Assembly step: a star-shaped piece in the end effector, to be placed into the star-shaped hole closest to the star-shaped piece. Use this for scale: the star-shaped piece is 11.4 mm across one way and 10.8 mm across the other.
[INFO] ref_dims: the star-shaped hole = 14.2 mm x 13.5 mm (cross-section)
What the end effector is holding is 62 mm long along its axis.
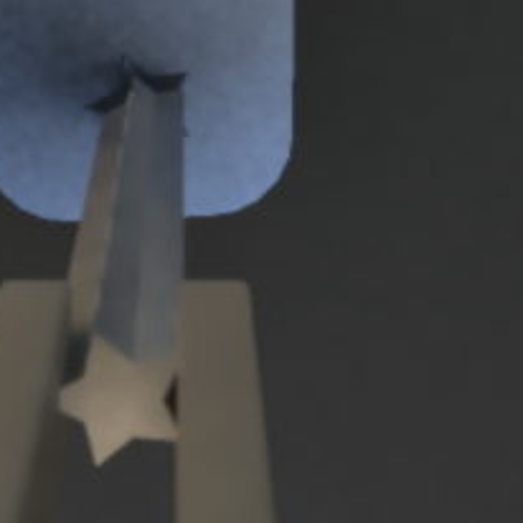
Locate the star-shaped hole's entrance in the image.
(142, 105)
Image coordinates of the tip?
(147, 115)
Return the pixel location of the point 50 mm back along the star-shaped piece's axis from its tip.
(127, 316)
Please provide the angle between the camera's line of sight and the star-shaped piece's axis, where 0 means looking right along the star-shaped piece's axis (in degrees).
20°
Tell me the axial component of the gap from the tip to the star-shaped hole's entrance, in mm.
8 mm
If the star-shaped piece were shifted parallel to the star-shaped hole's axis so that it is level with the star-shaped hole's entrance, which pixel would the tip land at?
(145, 97)
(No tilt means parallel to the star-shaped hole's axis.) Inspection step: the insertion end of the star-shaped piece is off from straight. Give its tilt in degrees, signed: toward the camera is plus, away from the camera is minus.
2°
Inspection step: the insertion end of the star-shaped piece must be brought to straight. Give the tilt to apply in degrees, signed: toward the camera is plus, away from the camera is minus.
-2°
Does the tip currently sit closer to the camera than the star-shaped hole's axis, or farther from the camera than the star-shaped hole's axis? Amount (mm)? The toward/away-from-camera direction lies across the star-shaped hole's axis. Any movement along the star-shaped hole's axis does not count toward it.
closer, 1 mm
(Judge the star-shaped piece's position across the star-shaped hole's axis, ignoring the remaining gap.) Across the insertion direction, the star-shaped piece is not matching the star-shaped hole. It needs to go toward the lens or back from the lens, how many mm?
Back from the lens, 1 mm.
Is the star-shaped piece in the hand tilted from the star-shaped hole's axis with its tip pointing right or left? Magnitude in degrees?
right, 5°
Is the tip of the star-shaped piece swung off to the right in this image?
Yes.
